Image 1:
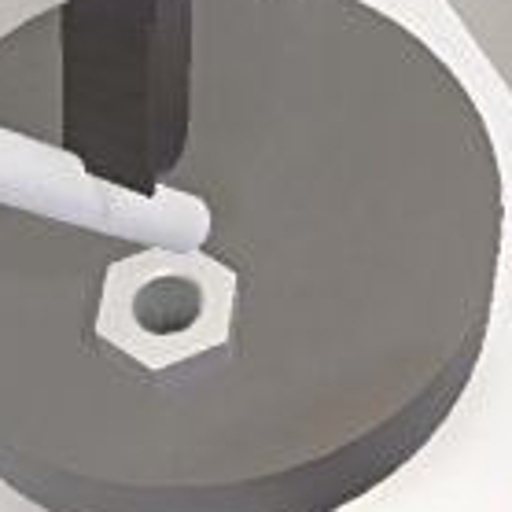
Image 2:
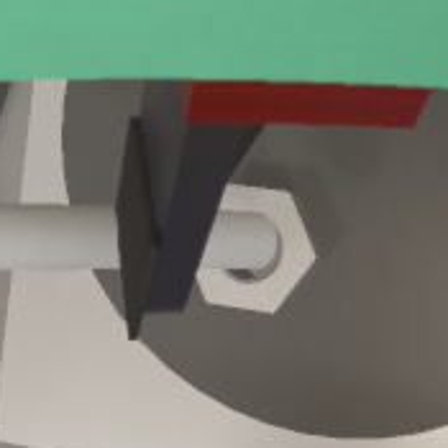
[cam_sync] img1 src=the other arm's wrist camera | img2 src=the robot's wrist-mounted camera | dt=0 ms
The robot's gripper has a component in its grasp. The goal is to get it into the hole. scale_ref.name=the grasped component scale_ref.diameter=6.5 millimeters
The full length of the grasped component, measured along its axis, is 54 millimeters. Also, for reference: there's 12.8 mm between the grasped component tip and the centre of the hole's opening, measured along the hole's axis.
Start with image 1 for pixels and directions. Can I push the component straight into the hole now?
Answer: Not yet. Swing the component's rear end 31 deg right and 14 deg farther from the camera, pivoting on its tip. Shift the component 4 mm left and 1 mm closer to the camera. Then guide it straight in.
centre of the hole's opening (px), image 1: [166, 302]
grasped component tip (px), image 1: [184, 224]
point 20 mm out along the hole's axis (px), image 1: [145, 206]
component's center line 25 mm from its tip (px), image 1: [36, 177]
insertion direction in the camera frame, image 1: [0.03, 0.60, 0.80]
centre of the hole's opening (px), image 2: [247, 247]
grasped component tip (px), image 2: [256, 240]
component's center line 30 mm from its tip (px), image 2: [29, 236]
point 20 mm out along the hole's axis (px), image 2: [205, 239]
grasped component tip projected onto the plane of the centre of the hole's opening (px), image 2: [278, 246]
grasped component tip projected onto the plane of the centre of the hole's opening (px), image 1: [195, 284]
